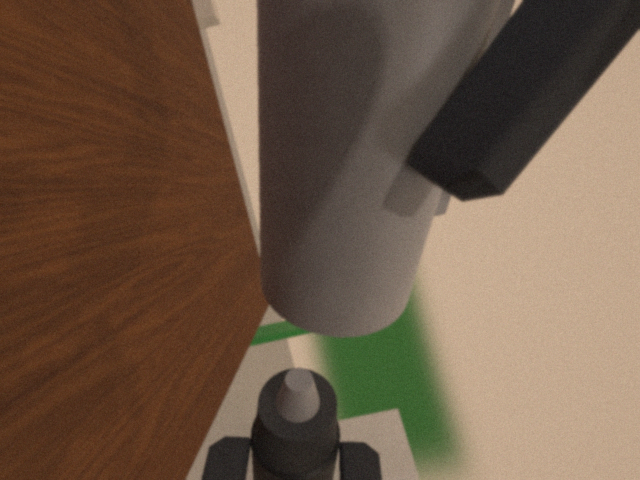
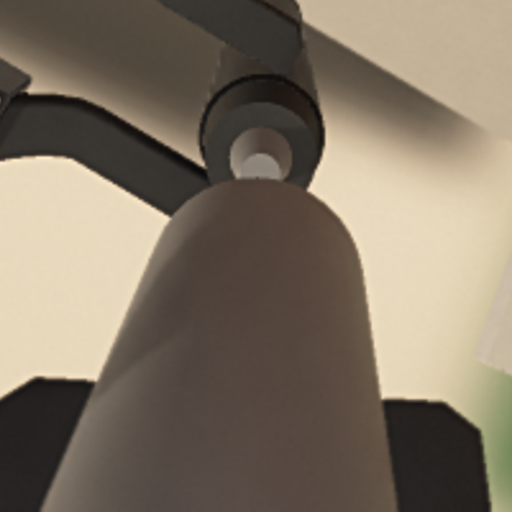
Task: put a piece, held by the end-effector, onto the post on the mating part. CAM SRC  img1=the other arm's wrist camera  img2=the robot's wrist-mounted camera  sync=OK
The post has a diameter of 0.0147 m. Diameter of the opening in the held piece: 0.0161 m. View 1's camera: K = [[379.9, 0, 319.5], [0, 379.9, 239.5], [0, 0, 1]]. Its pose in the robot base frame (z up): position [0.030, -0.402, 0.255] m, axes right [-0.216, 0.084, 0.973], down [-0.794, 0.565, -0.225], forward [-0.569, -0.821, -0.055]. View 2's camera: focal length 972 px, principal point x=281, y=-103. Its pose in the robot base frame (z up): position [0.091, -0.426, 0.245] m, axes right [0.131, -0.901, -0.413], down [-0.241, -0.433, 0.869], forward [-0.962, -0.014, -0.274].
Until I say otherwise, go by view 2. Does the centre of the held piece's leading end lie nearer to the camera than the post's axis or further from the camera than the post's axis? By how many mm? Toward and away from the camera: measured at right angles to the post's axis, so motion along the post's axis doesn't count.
further, 4.5 mm

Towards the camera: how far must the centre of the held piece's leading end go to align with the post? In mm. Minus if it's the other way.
4.5

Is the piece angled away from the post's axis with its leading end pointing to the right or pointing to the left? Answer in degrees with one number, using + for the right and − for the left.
2

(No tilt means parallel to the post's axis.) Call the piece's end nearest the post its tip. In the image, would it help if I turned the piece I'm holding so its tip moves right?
No

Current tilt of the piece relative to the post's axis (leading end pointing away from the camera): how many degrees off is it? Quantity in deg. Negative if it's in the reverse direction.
0
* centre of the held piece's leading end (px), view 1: x=334, y=280
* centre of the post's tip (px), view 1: x=299, y=379
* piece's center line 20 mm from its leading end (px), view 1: x=354, y=137
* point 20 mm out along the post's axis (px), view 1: x=305, y=282
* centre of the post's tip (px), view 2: x=260, y=173
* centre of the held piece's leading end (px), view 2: x=255, y=283
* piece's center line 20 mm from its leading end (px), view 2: x=240, y=398
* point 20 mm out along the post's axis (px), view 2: x=257, y=239
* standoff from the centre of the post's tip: 18.8 mm
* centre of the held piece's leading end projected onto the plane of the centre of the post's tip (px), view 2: x=258, y=214
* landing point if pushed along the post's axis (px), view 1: x=324, y=368

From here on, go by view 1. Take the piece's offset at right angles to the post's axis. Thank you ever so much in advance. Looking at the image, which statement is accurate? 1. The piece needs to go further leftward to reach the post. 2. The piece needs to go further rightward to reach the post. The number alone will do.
1

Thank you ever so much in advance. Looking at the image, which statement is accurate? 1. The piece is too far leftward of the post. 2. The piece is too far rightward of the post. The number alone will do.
2
